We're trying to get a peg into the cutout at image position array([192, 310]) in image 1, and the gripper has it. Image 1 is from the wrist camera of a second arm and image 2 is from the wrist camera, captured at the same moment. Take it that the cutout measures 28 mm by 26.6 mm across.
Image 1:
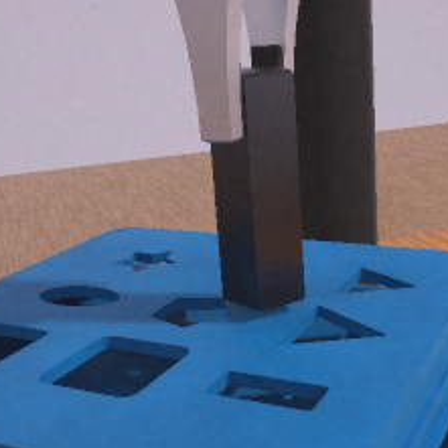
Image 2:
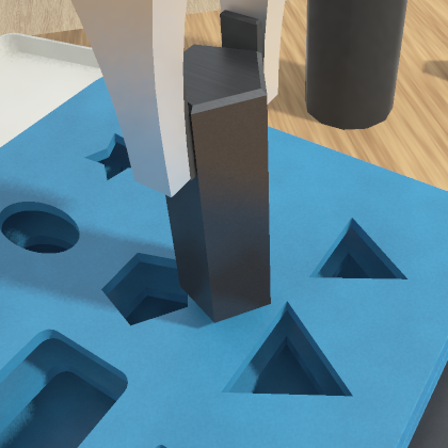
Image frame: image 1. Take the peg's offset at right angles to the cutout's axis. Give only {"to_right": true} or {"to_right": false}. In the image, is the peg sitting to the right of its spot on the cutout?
{"to_right": true}
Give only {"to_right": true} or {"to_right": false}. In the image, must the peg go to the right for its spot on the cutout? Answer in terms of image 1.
{"to_right": false}
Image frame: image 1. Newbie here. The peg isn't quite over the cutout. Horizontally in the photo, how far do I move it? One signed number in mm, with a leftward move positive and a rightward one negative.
+24.9 mm
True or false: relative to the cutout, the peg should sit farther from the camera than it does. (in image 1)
True
